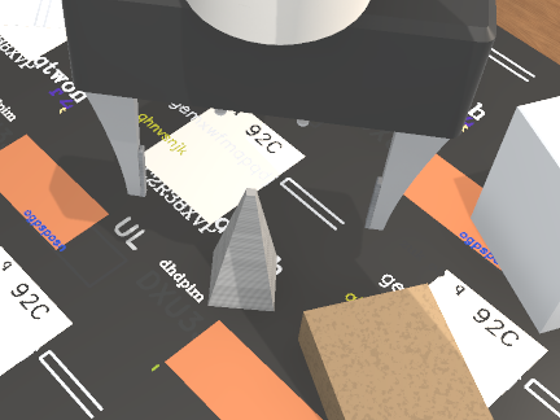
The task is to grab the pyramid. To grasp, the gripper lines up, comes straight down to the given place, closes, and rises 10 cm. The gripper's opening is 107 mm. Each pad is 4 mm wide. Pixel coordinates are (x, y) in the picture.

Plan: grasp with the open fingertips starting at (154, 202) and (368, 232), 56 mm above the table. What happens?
It's held firmly, and lifts cleanly.
